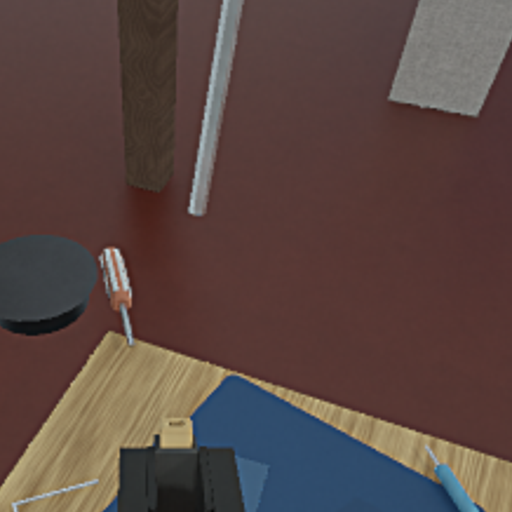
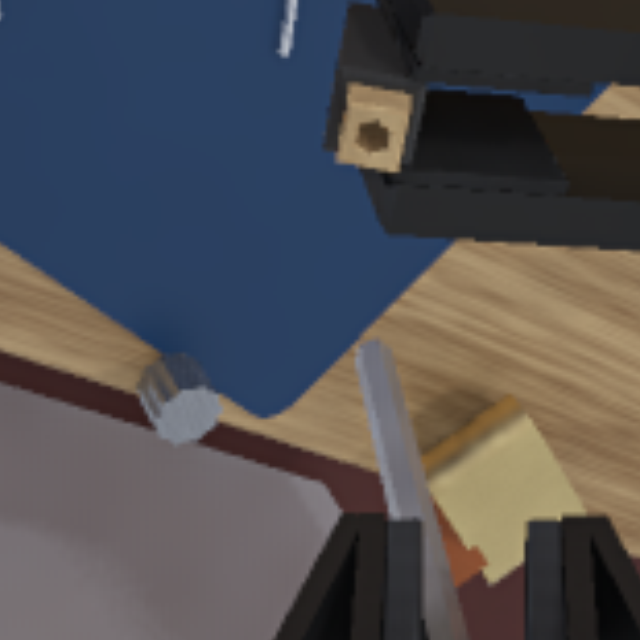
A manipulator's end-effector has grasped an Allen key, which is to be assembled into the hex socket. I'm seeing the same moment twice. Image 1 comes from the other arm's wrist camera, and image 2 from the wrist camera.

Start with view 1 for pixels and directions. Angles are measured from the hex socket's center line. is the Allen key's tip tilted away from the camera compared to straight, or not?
yes
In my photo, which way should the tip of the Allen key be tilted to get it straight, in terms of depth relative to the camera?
Toward the camera
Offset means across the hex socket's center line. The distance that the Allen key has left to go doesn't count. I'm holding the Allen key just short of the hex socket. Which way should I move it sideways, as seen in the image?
Left.
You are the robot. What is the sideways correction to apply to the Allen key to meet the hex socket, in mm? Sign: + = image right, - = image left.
-2.4 mm
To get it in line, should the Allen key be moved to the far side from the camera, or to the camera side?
To the far side from the camera, 1.6 mm.
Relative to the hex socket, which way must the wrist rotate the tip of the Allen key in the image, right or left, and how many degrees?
Right, 7.5 degrees
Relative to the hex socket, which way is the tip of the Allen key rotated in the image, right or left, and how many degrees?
Left, 7.5 degrees
